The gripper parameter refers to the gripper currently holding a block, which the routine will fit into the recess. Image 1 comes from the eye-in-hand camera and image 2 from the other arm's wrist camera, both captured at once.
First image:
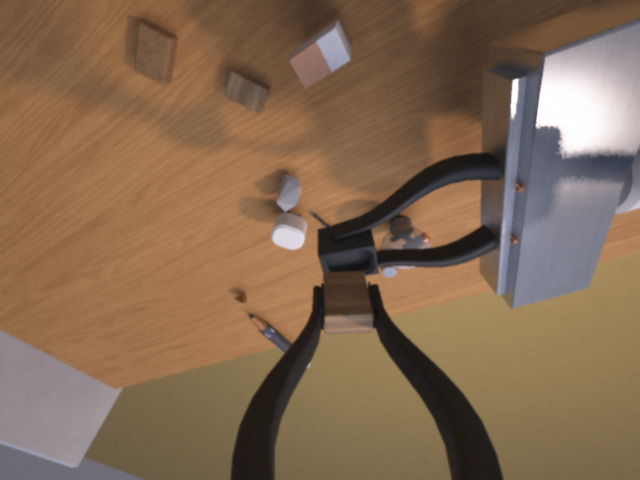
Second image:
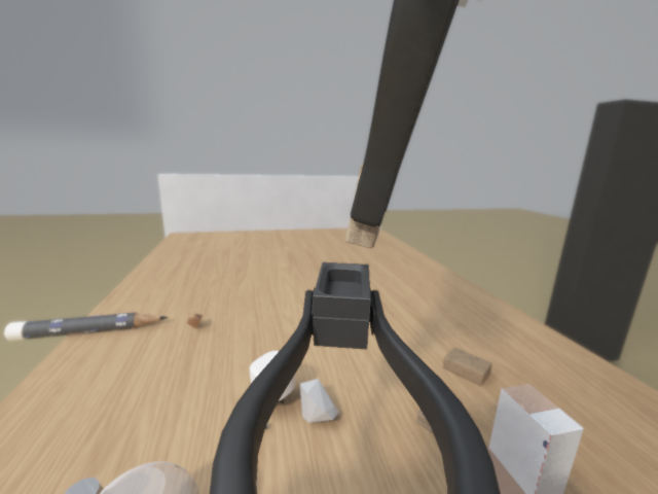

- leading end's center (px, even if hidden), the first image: (343, 280)
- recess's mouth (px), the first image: (349, 265)
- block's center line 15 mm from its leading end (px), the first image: (346, 300)
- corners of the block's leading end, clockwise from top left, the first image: (323, 272), (363, 271), (363, 287), (324, 289)
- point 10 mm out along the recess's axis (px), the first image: (351, 278)
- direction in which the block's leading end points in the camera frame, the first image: [0.00, -0.50, 0.87]
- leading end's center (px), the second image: (363, 237)
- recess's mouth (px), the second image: (343, 278)
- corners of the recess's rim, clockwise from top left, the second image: (328, 264), (361, 266), (361, 293), (322, 291)
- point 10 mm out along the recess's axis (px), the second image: (344, 256)
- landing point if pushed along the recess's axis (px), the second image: (361, 275)
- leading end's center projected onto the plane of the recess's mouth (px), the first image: (341, 256)

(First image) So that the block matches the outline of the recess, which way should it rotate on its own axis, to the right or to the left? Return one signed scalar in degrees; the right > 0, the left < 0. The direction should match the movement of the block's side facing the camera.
-10

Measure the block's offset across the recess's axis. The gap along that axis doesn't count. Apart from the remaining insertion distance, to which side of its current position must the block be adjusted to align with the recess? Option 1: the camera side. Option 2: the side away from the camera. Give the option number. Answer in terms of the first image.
2

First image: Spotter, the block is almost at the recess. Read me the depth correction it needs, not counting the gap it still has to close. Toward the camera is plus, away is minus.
-6.9 mm

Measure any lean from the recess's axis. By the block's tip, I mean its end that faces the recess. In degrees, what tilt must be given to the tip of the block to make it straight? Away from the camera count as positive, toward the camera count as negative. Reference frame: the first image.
-9°

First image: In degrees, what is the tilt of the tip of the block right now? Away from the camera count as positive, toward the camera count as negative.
+9°

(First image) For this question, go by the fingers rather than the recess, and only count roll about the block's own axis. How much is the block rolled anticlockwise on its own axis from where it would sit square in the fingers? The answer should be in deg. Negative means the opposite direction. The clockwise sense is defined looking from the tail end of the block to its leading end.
0

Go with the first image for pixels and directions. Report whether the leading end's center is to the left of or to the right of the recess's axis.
left

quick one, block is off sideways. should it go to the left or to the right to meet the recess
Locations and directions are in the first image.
to the right
